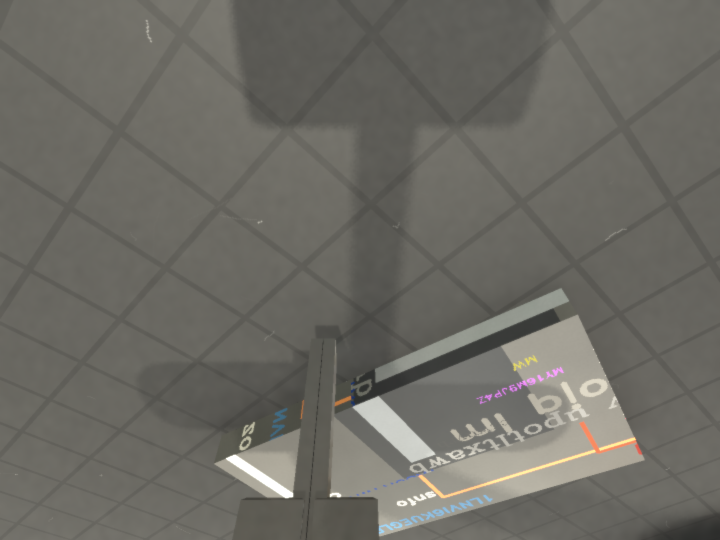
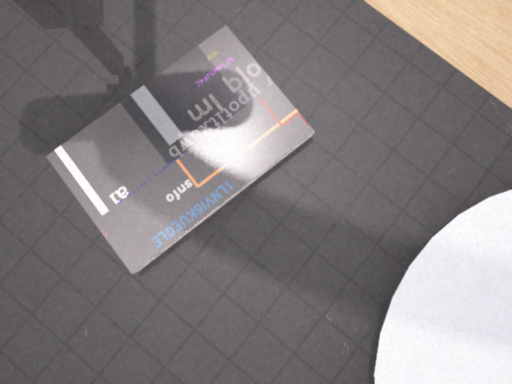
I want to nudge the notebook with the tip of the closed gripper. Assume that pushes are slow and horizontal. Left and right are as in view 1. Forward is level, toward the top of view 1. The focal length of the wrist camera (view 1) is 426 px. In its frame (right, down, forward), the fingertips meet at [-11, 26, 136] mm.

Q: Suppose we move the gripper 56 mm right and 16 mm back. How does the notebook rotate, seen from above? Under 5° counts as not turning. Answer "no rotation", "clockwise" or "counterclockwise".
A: clockwise
